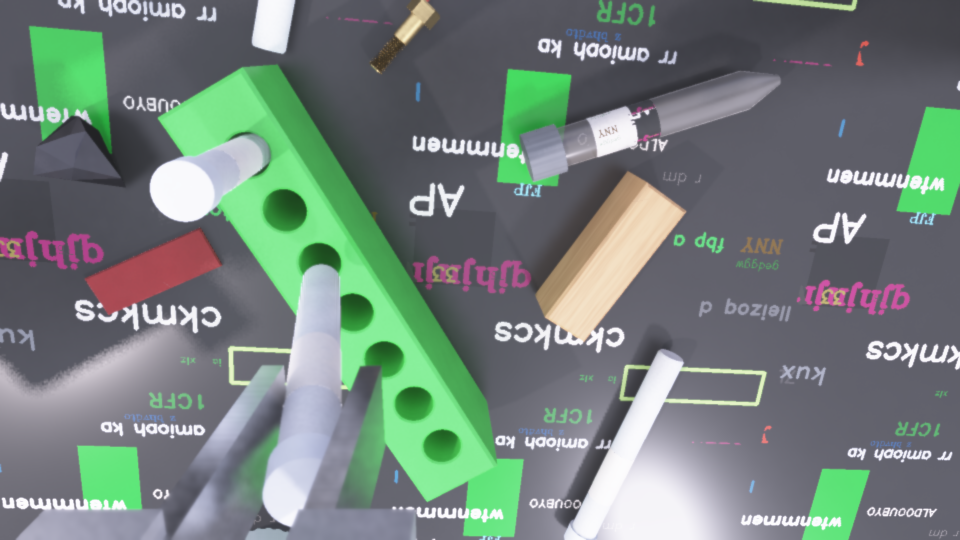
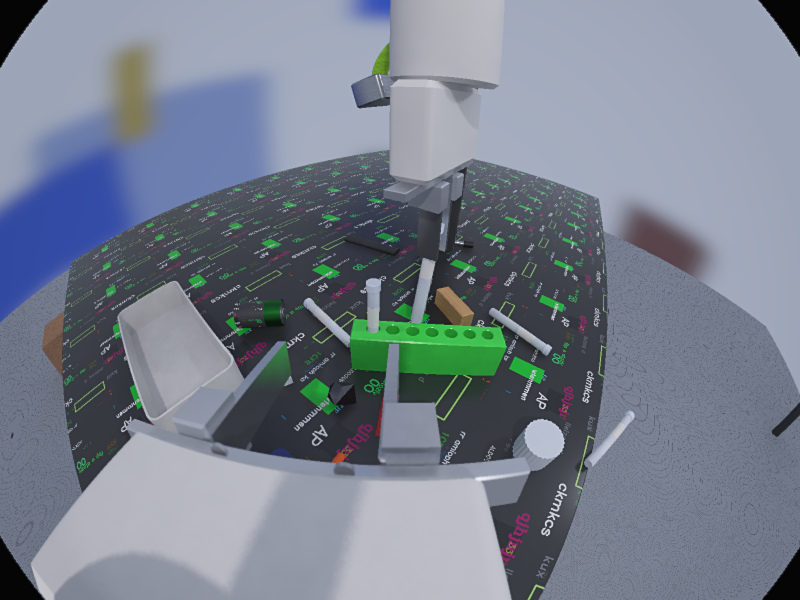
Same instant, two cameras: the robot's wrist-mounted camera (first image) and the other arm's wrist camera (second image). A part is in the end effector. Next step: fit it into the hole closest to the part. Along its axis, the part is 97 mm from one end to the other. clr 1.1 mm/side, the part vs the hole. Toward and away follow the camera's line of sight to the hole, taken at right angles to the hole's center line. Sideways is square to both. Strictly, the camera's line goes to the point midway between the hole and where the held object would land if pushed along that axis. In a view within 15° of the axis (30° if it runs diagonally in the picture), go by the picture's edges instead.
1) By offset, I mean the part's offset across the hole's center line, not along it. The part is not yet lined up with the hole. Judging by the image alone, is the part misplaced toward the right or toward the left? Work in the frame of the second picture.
Toward the right

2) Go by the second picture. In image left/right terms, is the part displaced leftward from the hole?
No

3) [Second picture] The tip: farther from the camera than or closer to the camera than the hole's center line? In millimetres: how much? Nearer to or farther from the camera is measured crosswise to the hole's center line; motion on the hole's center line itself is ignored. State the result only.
1.5 mm farther

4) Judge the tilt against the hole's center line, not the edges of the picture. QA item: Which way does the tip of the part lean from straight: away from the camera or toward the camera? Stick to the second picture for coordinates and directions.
The tip leans 6° toward the camera.

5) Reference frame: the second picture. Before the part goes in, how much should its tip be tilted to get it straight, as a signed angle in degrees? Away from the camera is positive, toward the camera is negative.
+6°

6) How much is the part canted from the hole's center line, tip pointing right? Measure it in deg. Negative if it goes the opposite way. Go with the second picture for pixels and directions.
-4
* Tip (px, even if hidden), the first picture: (321, 281)
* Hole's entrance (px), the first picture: (319, 263)
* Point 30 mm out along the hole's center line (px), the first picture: (302, 297)
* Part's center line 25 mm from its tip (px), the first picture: (319, 314)
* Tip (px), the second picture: (416, 320)
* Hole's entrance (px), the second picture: (412, 330)
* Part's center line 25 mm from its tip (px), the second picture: (420, 298)
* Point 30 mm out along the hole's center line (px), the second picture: (415, 307)
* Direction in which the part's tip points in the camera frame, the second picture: [-0.15, 0.83, 0.53]
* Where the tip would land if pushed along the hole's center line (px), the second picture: (414, 330)
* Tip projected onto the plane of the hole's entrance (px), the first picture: (327, 268)
